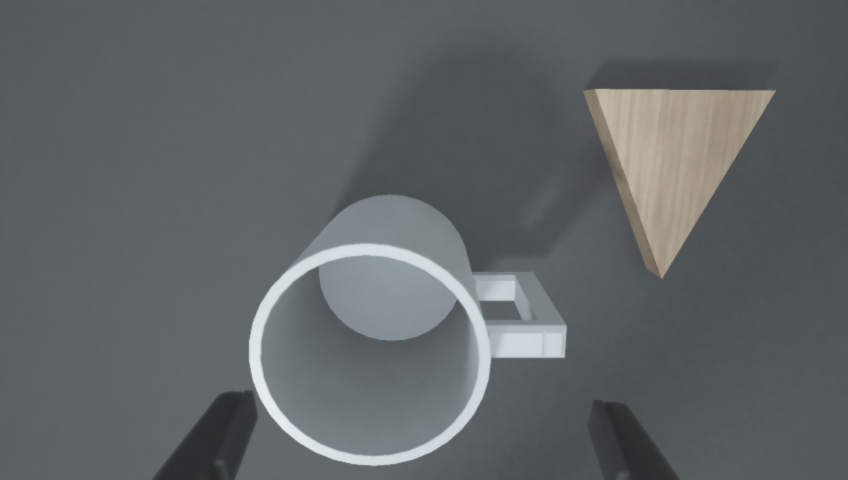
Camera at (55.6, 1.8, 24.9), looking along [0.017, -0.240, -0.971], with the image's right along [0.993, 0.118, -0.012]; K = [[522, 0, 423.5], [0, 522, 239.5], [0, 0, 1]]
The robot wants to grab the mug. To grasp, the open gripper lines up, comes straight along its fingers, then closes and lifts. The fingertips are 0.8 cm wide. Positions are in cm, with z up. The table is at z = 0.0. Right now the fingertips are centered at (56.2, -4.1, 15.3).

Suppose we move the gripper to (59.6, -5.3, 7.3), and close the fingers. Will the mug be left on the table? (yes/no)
no

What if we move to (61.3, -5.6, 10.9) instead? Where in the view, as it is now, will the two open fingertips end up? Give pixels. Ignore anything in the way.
(474, 384) and (707, 390)

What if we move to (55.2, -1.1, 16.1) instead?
(194, 268) and (583, 278)
